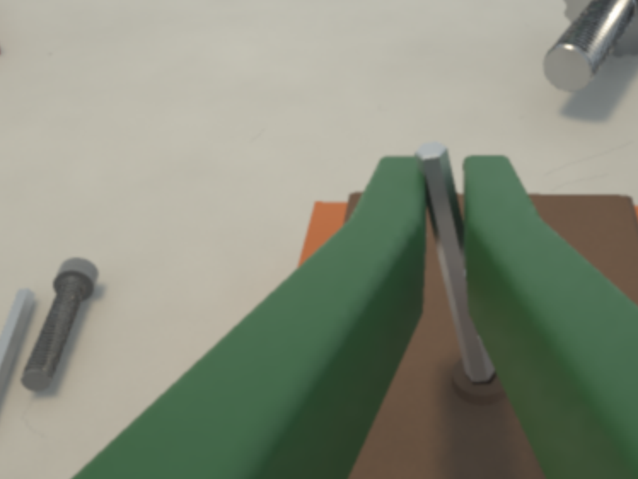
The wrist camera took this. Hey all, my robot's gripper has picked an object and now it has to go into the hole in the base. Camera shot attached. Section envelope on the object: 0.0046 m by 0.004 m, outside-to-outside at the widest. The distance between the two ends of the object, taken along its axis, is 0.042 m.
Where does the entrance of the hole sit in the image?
[481, 373]
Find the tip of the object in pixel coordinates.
[480, 373]
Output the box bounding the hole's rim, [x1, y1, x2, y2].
[465, 362, 497, 384]
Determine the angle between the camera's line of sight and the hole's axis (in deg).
46
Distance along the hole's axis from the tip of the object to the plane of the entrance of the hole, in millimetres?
2.2 mm
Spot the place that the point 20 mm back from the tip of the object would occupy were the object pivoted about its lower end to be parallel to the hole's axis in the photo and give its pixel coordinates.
[481, 272]
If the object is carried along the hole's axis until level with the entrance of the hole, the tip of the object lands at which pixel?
[480, 383]
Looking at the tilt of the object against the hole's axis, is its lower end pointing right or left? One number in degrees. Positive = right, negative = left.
10
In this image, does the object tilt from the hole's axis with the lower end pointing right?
yes
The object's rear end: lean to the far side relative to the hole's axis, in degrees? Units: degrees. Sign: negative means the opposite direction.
-1
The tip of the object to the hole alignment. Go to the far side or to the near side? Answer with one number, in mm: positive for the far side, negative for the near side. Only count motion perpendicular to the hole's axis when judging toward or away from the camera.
2.2
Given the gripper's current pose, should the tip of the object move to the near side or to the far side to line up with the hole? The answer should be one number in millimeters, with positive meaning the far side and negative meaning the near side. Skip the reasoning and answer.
2.2
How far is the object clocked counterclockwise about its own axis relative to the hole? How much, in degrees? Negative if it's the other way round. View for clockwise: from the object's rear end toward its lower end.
2
